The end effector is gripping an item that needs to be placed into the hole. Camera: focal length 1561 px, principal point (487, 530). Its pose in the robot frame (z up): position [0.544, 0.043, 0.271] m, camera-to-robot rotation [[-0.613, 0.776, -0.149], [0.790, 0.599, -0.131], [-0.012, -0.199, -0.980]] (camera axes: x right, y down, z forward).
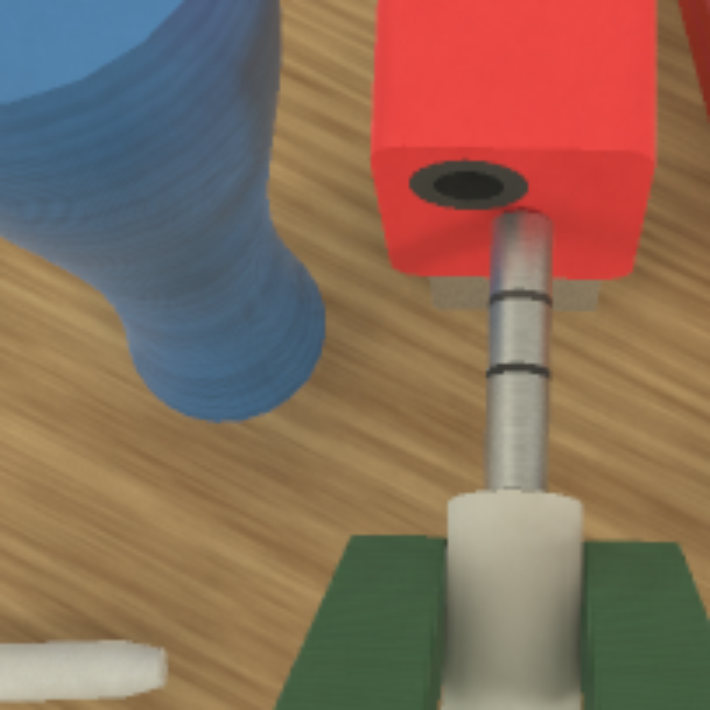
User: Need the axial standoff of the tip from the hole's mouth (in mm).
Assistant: 0.2 mm
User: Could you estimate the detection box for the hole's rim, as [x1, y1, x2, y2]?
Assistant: [433, 170, 503, 200]
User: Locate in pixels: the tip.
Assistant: (522, 215)
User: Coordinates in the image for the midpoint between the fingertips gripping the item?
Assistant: (513, 589)
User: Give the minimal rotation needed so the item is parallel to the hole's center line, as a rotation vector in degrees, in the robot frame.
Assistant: [0, 0, 0]
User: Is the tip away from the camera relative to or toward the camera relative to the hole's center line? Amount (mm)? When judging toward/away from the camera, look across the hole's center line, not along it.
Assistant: away, 6.6 mm
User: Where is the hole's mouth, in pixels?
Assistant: (468, 185)
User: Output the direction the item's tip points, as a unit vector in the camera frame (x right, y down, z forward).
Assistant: [0.03, -0.98, 0.20]
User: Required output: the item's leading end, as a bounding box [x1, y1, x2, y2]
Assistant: [501, 207, 544, 224]
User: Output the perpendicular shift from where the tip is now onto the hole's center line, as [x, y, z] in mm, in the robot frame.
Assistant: [3.1, -4.3, 6.7]
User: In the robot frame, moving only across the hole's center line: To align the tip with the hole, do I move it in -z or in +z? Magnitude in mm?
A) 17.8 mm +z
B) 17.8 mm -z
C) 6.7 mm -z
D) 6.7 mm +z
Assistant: D
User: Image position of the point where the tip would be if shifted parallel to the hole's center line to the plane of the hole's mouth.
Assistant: (522, 214)
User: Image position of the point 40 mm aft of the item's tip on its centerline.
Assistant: (513, 607)
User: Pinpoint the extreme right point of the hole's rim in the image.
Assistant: (503, 186)
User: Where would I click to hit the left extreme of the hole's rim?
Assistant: (433, 184)
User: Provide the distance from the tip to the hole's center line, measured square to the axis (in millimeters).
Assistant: 8.6 mm
